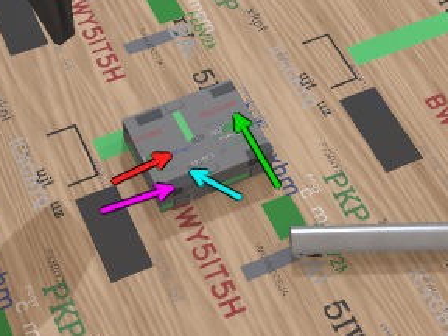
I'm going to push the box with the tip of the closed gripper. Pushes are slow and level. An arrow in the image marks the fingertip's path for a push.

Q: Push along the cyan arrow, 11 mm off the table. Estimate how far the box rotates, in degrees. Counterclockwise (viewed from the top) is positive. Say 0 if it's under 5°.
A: -20

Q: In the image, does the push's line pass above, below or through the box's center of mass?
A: Below it

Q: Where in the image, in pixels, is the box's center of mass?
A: (196, 144)

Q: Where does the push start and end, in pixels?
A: From (239, 197) to (192, 172)
